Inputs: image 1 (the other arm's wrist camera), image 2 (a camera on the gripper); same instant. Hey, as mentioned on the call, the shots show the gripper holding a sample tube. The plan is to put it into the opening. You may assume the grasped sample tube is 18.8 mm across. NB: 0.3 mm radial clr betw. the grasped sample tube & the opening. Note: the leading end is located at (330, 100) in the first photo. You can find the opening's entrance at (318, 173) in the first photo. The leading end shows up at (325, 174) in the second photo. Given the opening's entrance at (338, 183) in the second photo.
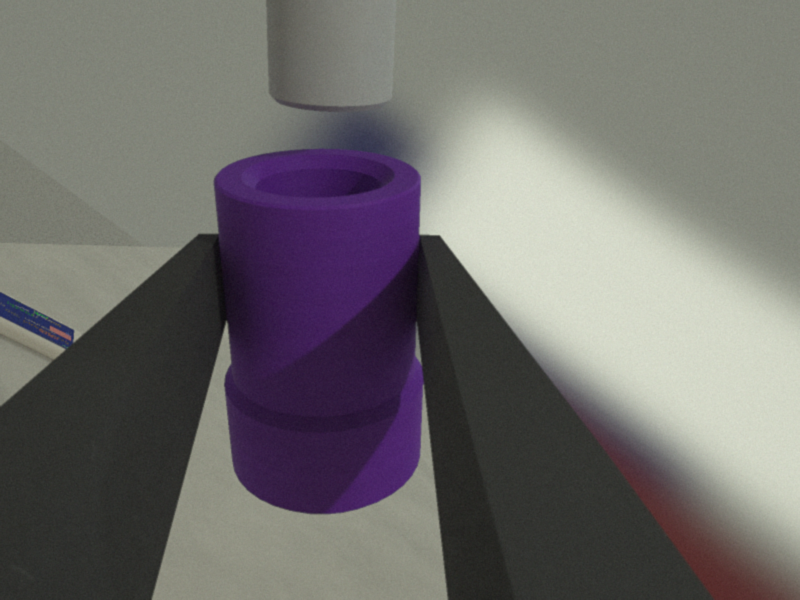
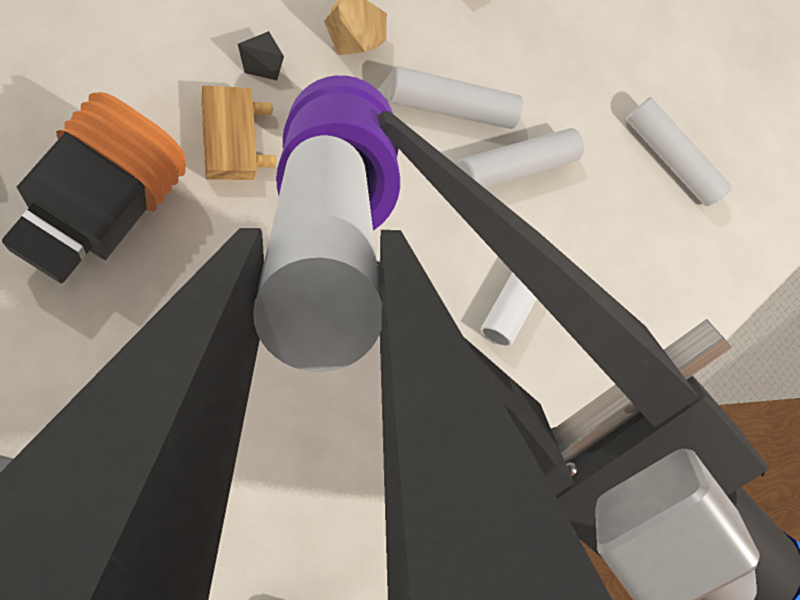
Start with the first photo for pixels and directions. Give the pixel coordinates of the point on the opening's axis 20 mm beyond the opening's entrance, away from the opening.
(314, 34)
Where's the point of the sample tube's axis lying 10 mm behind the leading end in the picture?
(331, 31)
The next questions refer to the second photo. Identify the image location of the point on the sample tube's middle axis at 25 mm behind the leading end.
(324, 209)
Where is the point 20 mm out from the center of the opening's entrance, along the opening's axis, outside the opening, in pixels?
(337, 211)
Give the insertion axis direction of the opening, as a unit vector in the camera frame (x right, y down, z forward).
[-0.06, -0.46, 0.88]
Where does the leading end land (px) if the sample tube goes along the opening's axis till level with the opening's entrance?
(327, 162)
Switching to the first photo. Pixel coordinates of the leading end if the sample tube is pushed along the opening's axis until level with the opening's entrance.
(332, 163)
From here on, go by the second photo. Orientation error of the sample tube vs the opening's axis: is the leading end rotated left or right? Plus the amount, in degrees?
1° left
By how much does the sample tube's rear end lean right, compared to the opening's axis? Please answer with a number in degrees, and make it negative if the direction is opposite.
1
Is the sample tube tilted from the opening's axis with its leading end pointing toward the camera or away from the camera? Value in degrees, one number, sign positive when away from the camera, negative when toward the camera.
1
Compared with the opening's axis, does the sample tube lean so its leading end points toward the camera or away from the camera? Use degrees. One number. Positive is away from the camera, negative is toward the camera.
1
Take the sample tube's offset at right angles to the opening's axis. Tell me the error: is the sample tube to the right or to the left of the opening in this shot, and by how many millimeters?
To the left, 3.3 millimeters
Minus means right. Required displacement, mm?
-3.3 mm
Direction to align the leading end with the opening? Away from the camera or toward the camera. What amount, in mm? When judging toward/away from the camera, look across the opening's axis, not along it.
5.3 mm away
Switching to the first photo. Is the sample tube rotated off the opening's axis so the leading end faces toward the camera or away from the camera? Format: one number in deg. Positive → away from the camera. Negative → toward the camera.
0
